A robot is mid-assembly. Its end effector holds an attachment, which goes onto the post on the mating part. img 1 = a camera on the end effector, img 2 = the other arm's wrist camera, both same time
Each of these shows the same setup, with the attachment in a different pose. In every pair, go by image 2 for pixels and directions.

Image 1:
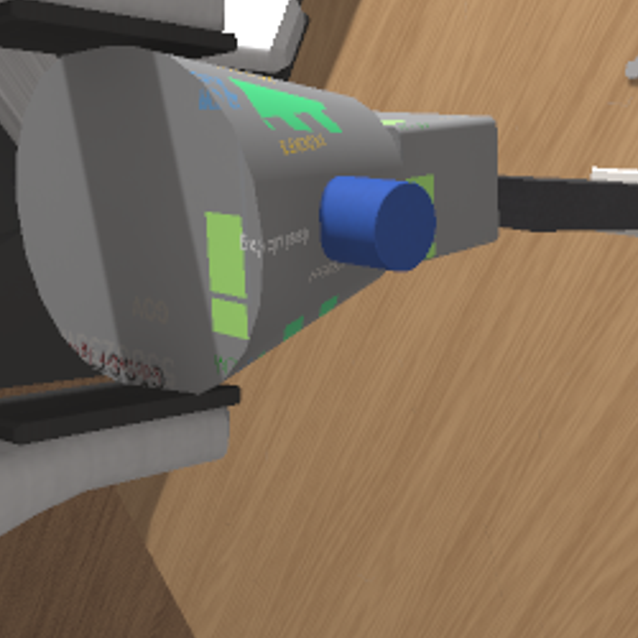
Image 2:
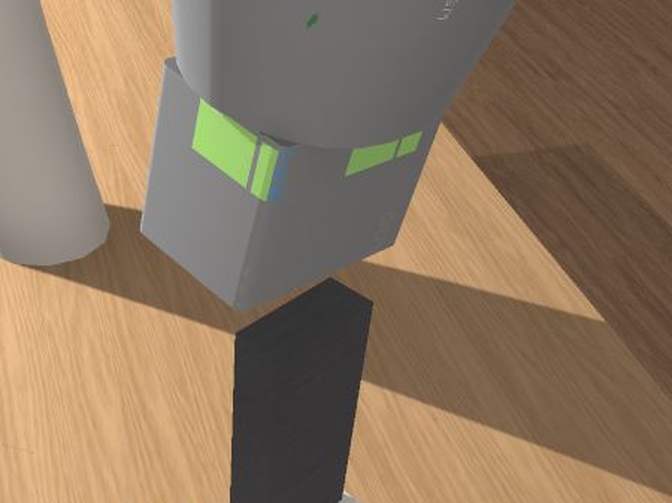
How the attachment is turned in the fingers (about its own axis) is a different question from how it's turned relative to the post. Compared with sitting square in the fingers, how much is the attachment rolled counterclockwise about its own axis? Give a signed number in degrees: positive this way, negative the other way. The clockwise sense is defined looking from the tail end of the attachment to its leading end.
-6
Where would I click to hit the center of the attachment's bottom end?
(271, 237)

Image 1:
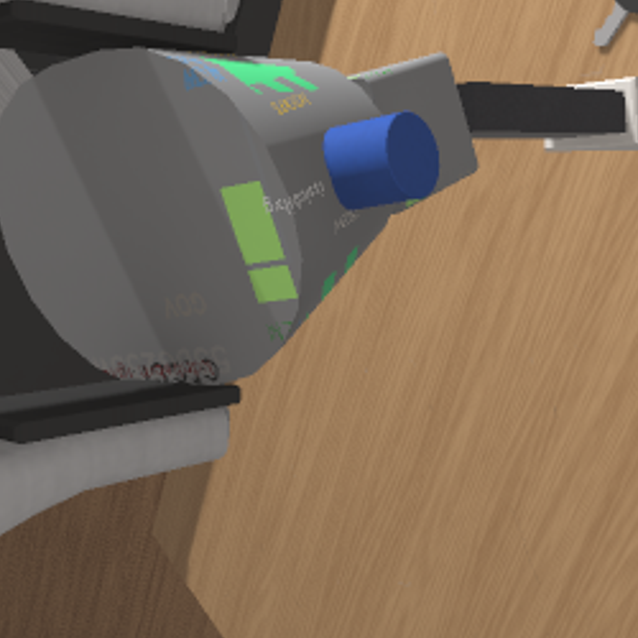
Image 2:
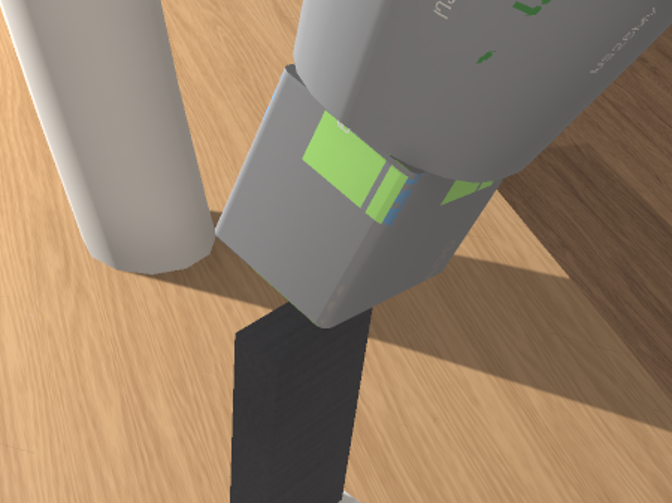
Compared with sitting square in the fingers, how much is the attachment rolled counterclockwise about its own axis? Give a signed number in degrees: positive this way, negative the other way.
7
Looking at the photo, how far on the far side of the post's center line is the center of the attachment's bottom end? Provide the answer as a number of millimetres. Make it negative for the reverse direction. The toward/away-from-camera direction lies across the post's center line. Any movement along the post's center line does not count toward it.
-1.2
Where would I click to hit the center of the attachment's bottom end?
(334, 253)
